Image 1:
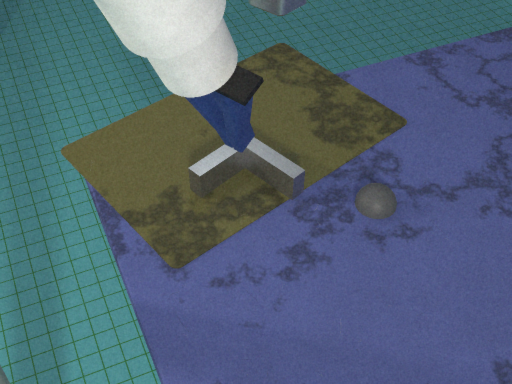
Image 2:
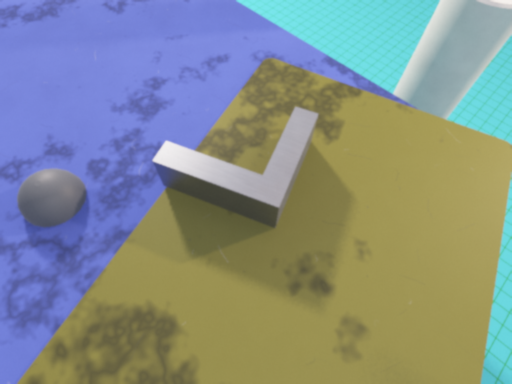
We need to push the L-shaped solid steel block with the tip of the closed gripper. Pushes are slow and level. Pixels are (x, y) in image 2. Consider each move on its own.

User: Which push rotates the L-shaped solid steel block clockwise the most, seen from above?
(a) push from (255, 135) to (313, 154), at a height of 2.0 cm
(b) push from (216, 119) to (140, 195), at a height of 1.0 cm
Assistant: (a)

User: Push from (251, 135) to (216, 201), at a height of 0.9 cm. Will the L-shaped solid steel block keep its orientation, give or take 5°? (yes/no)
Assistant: no

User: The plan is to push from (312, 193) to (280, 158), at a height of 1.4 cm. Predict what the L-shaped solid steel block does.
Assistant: It slides, and turns counterclockwise by about 25° (seen from above).

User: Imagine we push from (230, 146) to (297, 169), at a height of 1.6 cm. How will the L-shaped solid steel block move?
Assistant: It slides, and turns clockwise by about 15° (seen from above).

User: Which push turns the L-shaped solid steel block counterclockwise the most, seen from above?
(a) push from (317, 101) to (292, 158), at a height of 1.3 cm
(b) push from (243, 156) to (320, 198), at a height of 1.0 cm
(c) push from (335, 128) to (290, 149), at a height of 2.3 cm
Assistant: (c)

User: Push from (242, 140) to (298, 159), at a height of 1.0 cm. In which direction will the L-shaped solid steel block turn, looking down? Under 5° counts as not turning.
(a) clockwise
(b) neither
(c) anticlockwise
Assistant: a
